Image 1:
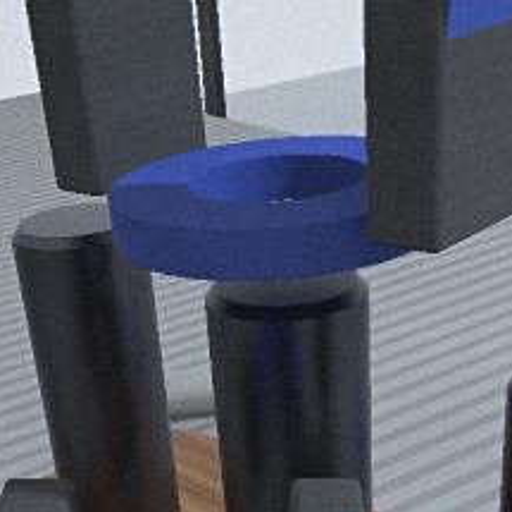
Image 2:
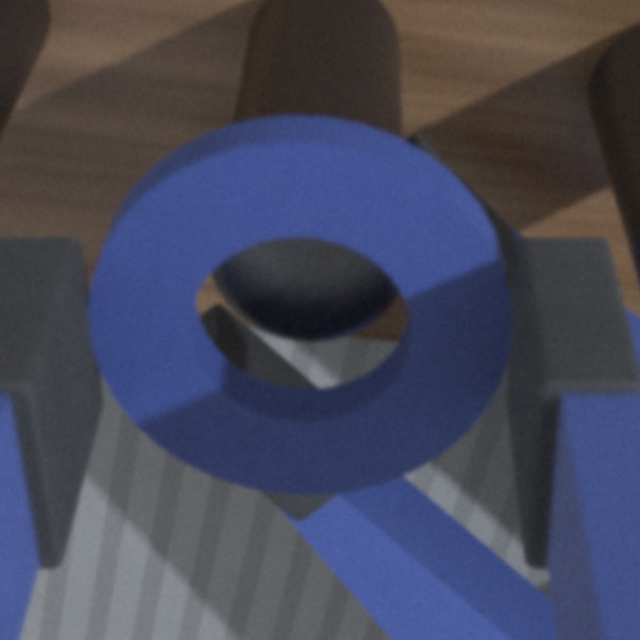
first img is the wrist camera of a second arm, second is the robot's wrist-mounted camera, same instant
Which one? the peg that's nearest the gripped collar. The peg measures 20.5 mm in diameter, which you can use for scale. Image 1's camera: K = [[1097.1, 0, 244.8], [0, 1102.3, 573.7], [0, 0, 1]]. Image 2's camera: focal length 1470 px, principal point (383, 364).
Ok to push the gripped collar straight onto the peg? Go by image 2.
Yes. It's lined up and straight, so guide it straight on.
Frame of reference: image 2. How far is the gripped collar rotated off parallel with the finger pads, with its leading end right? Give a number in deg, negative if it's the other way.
0
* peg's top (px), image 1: (285, 280)
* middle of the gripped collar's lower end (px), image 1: (281, 224)
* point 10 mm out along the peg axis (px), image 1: (281, 197)
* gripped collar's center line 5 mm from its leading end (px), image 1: (279, 181)
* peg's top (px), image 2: (307, 266)
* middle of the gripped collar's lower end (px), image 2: (303, 301)
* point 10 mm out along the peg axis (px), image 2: (303, 319)
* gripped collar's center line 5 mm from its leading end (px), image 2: (301, 329)
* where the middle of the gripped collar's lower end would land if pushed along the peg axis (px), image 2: (306, 266)
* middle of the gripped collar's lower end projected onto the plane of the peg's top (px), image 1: (285, 280)
